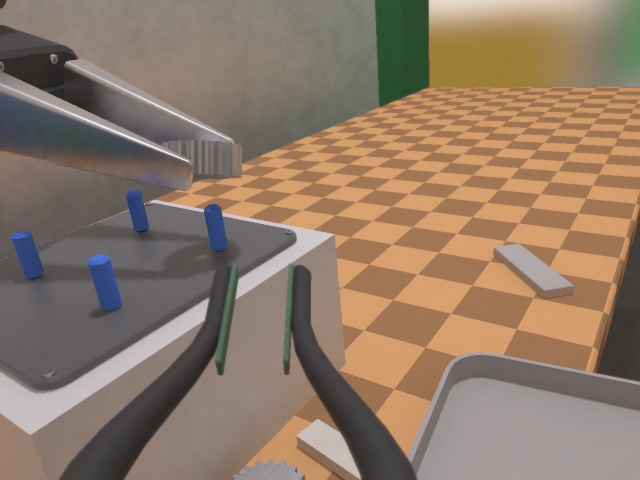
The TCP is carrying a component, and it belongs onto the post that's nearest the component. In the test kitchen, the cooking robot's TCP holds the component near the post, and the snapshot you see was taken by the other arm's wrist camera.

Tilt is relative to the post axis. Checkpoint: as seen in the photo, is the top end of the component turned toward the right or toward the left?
right
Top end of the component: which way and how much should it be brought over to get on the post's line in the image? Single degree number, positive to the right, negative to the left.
-10°
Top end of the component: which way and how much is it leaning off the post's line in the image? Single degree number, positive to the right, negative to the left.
10°
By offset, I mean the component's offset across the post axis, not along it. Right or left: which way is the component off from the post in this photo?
It's off to the left.
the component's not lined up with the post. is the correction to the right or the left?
to the right
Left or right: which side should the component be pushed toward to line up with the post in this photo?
right
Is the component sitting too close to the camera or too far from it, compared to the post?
Too close
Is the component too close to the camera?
Yes.
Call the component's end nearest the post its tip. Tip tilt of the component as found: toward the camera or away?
As found, the tip is tilted 19° toward the camera.
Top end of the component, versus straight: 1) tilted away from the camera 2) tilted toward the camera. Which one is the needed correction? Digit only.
2
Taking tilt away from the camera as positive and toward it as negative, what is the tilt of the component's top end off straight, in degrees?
+19°
